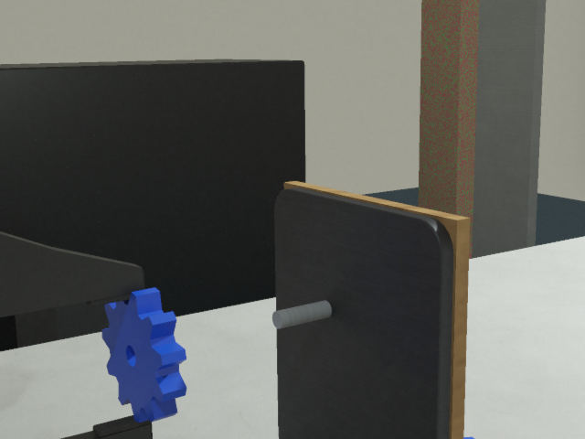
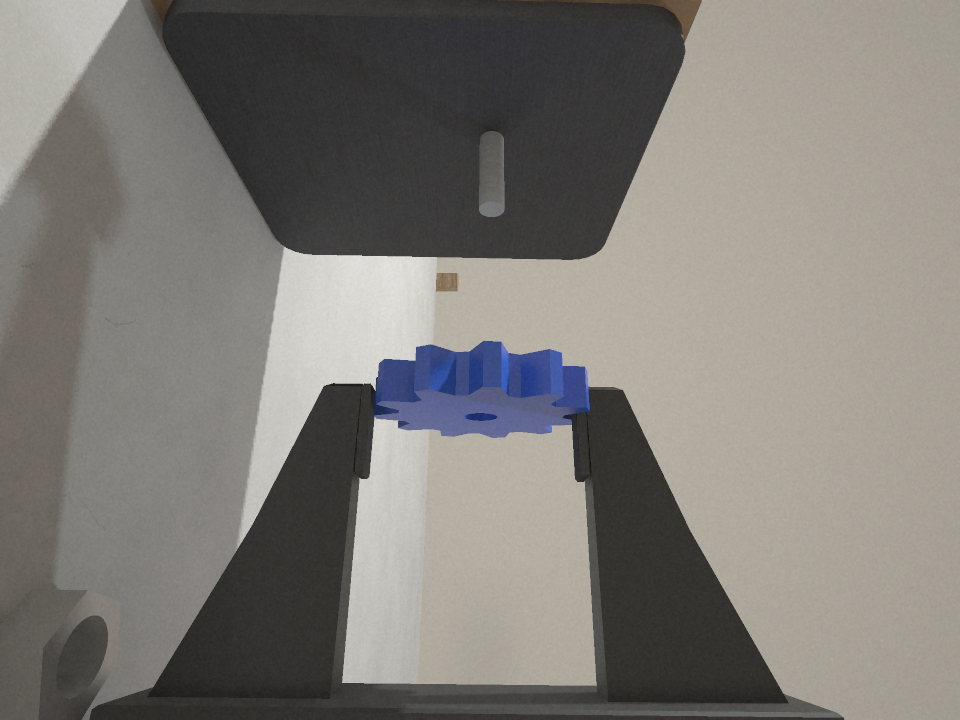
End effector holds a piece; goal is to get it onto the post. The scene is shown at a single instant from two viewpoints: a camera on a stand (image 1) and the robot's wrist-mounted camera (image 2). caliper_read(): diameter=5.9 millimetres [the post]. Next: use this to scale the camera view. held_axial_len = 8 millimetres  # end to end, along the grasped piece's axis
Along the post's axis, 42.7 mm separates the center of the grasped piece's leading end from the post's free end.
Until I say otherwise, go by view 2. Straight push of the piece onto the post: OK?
No. Shift the piece 2.1 mm right and 3.8 mm away from the camera. Then guide it straight on.
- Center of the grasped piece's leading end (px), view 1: [154, 350]
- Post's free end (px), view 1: [277, 320]
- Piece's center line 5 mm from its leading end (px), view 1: [139, 353]
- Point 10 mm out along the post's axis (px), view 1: [251, 325]
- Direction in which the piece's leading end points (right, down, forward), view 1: [0.81, -0.13, 0.58]
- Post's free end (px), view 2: [491, 209]
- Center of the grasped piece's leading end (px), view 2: [481, 378]
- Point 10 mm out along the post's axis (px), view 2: [491, 246]
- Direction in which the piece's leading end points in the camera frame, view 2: [0.01, -0.95, 0.33]
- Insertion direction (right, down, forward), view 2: [0.01, -0.94, 0.35]
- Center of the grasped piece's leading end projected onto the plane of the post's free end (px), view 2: [482, 199]
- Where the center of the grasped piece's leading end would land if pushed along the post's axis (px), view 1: [271, 323]

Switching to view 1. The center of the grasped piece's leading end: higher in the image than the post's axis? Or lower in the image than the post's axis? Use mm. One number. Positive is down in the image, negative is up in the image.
+0.7
